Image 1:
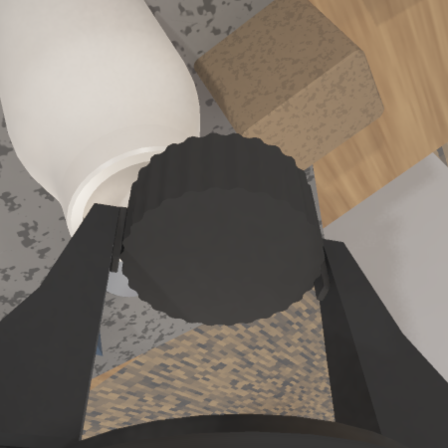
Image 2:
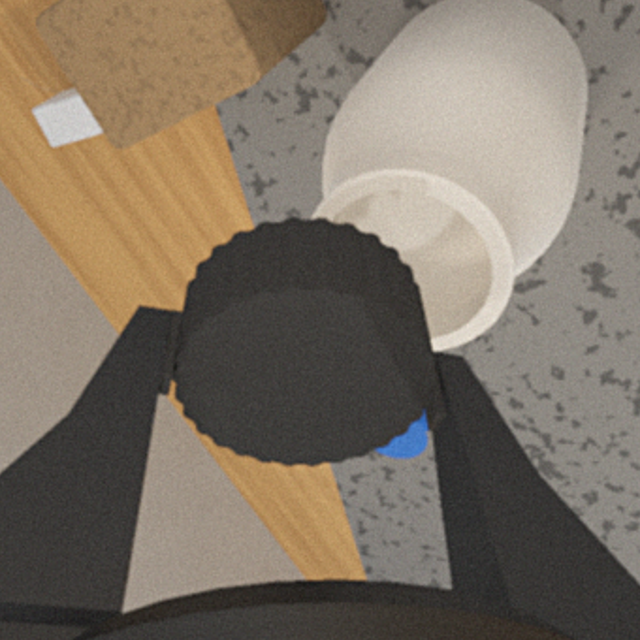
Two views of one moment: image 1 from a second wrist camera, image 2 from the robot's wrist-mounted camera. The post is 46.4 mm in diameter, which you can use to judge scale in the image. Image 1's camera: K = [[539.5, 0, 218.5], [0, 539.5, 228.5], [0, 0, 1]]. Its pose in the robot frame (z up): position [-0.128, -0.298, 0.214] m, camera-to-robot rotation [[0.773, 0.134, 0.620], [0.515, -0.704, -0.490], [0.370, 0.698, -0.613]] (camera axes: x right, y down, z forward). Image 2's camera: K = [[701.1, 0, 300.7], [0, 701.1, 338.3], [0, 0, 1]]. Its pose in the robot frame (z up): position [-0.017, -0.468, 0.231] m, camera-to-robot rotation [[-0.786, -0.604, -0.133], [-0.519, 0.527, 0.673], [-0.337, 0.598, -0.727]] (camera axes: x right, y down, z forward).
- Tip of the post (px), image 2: [403, 270]
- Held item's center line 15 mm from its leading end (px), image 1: [222, 247]
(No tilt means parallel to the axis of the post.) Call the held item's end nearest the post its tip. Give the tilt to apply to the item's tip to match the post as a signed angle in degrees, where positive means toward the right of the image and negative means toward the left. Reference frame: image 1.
-19°
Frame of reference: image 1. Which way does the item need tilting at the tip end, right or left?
Left
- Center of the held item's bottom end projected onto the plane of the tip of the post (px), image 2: [323, 281]
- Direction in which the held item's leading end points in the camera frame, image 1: [-0.02, -0.69, 0.72]
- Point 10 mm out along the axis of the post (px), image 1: [156, 234]
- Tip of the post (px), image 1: [146, 210]
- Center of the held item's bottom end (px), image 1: [220, 209]
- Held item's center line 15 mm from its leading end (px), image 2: [304, 365]
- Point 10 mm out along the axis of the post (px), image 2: [392, 295]
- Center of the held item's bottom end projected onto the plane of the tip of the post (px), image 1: [203, 177]
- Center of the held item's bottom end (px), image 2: [302, 315]
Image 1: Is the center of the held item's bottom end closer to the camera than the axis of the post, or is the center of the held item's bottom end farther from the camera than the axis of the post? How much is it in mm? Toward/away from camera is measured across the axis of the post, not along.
2 mm closer
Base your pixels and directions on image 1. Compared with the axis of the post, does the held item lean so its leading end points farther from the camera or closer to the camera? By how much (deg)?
10° farther
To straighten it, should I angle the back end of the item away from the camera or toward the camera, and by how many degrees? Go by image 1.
Away from the camera, 10 degrees
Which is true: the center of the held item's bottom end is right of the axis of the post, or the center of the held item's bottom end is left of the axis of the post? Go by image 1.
Right
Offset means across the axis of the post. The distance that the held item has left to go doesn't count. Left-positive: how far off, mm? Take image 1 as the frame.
-20 mm
